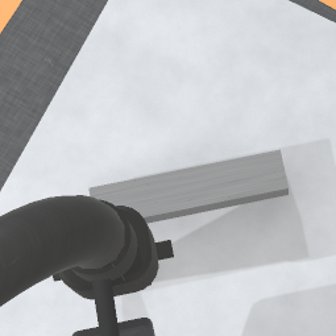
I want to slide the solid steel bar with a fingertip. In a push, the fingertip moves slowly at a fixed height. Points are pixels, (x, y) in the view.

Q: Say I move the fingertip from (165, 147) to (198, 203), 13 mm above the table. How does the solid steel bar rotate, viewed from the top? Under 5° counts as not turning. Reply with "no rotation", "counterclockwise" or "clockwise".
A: no rotation
